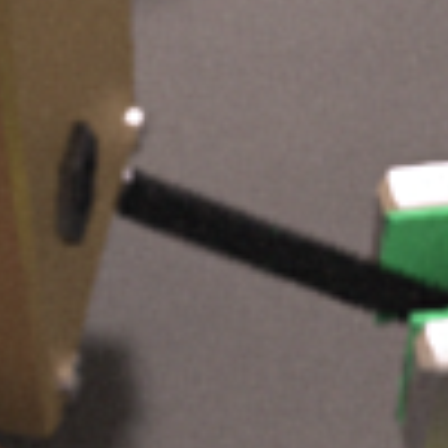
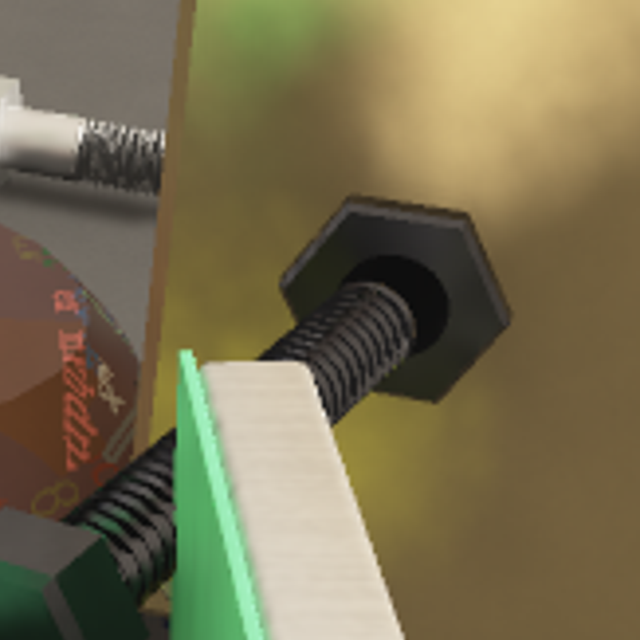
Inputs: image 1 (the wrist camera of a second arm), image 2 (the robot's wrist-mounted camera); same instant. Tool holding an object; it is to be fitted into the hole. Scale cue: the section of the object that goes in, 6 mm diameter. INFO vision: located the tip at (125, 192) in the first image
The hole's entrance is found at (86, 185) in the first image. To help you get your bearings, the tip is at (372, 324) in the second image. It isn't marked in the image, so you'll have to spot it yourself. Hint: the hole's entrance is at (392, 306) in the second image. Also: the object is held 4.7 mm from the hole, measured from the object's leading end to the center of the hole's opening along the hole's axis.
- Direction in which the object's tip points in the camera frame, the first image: [-0.93, -0.33, 0.19]
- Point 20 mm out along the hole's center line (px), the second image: (354, 445)
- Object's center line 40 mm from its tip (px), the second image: (46, 610)
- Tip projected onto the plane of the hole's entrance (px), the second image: (380, 295)
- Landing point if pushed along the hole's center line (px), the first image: (84, 187)

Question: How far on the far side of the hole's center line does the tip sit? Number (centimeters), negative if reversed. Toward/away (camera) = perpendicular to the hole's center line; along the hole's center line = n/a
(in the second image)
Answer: -0.06

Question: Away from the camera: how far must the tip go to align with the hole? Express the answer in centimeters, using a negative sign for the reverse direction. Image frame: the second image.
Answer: 0.06

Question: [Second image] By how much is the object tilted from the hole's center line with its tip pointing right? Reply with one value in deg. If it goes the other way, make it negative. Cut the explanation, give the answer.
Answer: 16

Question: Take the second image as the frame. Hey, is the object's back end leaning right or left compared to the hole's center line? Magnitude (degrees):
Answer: Left, 16°

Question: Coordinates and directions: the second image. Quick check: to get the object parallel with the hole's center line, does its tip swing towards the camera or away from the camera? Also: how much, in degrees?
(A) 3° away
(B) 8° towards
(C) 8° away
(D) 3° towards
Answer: A

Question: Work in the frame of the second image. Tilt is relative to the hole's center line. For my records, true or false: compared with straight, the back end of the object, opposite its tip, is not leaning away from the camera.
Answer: False

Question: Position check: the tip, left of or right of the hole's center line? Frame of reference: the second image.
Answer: Left

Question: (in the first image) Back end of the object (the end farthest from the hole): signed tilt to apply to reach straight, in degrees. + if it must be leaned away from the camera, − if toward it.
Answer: 10°

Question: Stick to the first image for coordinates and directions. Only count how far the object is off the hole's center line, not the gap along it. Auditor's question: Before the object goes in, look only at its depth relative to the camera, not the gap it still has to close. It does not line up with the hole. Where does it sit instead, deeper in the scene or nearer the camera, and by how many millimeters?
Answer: Nearer the camera, 1.0 mm

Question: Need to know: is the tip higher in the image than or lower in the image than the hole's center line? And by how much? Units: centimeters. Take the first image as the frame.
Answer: Lower, 0.02 cm
